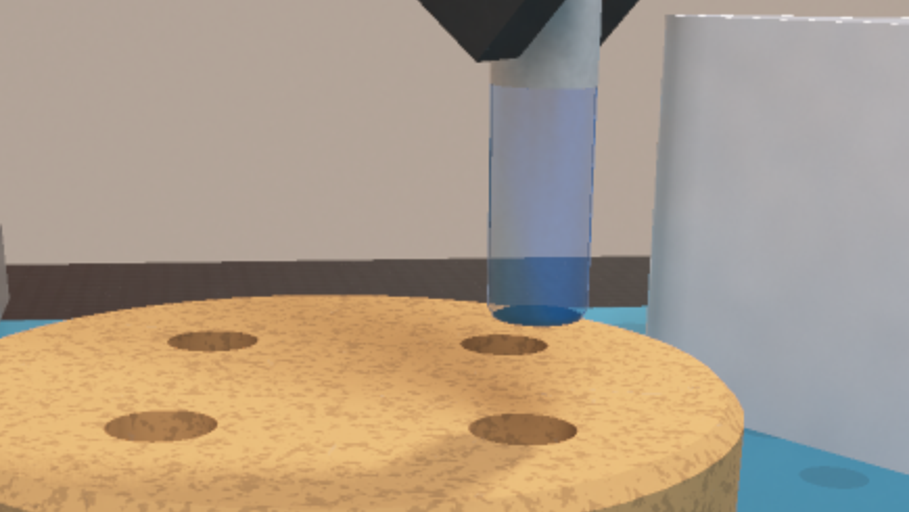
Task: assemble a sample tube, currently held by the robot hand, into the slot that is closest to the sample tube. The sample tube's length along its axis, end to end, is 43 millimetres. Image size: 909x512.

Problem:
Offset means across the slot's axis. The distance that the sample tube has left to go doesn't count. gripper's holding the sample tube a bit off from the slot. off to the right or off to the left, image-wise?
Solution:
to the right

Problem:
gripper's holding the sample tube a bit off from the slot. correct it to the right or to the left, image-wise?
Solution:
to the left

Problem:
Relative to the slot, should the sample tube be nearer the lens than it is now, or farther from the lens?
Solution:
Nearer

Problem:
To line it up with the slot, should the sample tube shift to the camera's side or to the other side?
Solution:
the camera's side
